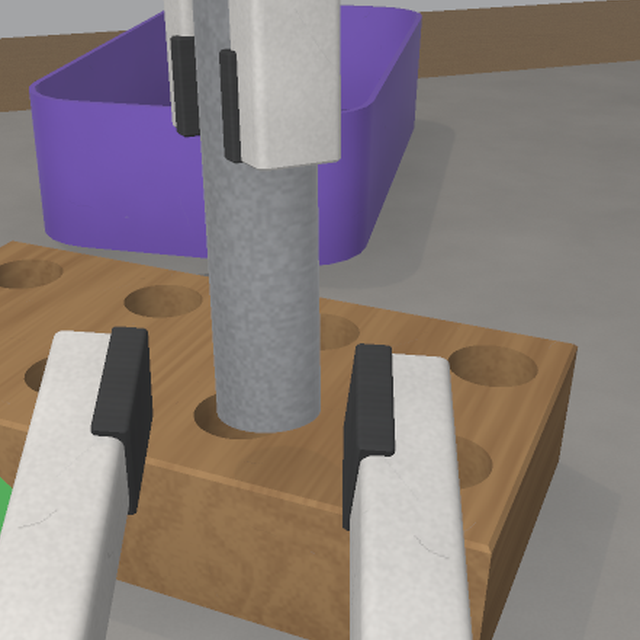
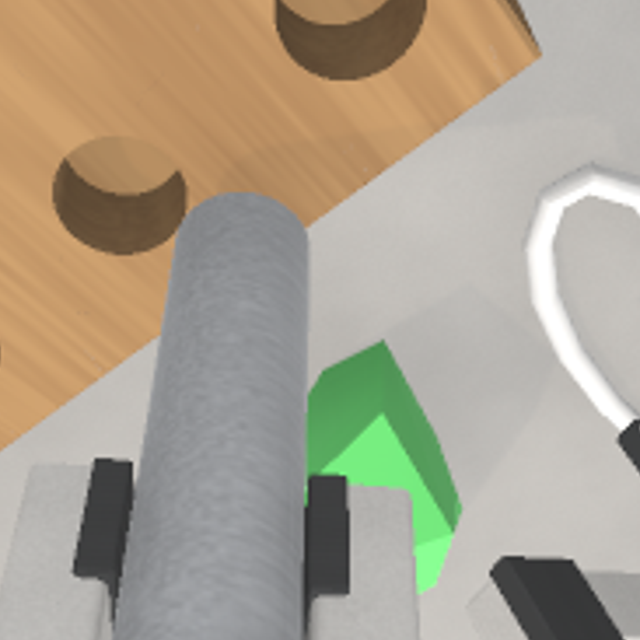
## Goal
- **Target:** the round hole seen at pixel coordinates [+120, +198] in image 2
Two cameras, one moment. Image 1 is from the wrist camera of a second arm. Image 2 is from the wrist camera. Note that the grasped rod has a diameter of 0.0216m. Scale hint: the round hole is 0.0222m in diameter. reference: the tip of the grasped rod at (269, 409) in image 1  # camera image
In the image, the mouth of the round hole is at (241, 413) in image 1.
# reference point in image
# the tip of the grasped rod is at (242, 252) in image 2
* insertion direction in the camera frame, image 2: [-0.03, -0.75, 0.66]
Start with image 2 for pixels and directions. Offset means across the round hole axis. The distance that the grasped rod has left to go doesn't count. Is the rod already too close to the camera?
No
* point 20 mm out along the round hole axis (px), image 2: (115, 270)
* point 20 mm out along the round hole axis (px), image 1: (240, 335)
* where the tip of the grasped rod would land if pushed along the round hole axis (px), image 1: (268, 458)
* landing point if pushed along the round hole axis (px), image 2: (239, 208)
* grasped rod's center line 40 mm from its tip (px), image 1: (262, 221)
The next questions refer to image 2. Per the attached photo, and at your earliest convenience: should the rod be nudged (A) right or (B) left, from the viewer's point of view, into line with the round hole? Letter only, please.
B
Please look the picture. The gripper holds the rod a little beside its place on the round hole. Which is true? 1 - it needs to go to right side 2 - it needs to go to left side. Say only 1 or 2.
2
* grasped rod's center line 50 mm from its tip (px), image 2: (222, 475)
